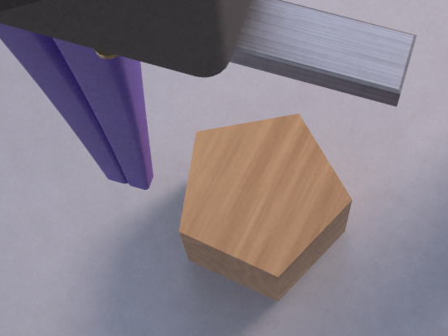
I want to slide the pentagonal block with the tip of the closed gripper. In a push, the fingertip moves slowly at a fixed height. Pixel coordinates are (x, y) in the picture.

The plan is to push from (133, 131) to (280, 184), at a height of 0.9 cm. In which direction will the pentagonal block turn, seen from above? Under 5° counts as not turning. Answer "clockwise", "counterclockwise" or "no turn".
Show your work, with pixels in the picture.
In the picture, it goes mostly right.
The center of mass is at (261, 206). Projected to the push's height, it's at (262, 215).
The push's line passes above the center of mass.
Pushing right, above the center of mass, turns it clockwise.
Answer: clockwise
